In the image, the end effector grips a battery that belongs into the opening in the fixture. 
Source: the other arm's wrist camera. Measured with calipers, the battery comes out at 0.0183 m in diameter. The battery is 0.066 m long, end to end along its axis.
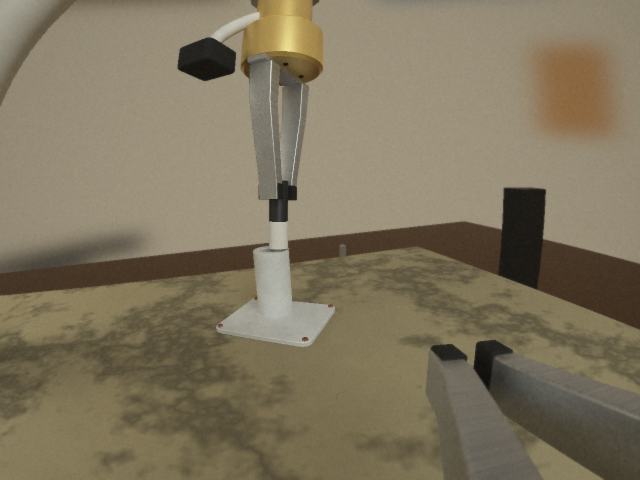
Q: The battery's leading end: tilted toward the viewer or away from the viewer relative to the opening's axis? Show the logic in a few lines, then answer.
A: If it were straight, the battery would be seen about 77° from end-on
It's seen about 84° from end-on
Its top leans 84 - 77 = 7° away from the viewer, so its leading end points toward the viewer
Answer: toward
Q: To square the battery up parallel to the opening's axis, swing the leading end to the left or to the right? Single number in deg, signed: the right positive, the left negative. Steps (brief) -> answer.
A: Leading end at (278, 248)
30 mm back along its center line: (278, 217)
If it were straight, that would be at (276, 217)
The difference has a component of 2.2 px to the right
At about 1.05 px/mm, that's 2.2 / 1.05 = 2.1 mm
Its top leans asin(2.1 / 30) = 4° that way, so its leading end points to the left
Answer: 4
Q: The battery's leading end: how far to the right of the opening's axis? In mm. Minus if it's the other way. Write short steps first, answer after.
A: Leading end at (278, 248), opening at (270, 249)
Gap along the axis ≈ 1.3 mm
Pushed straight in, it lands at (278, 250)
Its miss has a component of 7.6 px to the right
Scale that way ≈ 1.03 px/mm
Offset = 7.6 / 1.03 = 7.4 mm
Answer: 7.4
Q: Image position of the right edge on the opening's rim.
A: (280, 248)
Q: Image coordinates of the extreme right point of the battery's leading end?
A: (287, 248)
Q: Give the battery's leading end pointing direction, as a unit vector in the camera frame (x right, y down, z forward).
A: [-0.01, 1.00, 0.08]
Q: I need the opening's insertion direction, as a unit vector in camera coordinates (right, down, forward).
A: [0.04, 0.98, 0.21]
